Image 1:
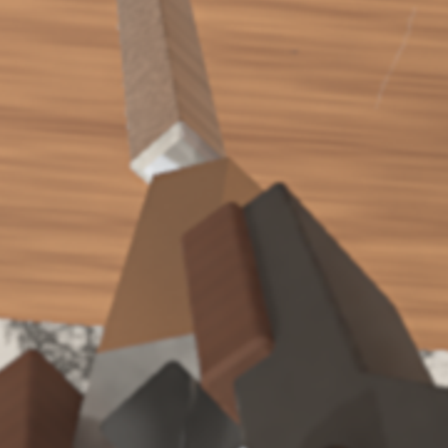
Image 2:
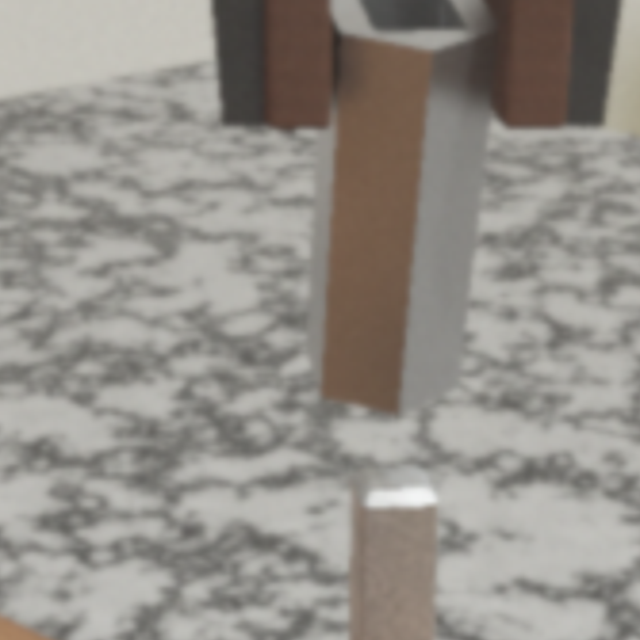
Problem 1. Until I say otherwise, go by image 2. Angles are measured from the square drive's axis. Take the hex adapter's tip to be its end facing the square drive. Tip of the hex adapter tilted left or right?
Left
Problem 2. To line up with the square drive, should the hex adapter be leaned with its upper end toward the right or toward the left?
Its upper end should be leaned toward the left.
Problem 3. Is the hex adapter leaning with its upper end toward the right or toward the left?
Its upper end is leaning toward the right.
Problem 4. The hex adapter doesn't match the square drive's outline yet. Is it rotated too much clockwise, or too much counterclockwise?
It's rotated too much counterclockwise.
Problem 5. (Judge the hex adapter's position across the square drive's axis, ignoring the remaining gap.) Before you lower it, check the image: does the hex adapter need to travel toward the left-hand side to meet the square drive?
No
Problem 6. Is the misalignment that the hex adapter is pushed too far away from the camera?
Yes
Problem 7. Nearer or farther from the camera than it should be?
farther
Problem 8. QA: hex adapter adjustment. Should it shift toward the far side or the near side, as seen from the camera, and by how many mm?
Near side, 1.6 mm
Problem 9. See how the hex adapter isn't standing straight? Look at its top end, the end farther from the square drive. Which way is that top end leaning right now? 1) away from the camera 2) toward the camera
2
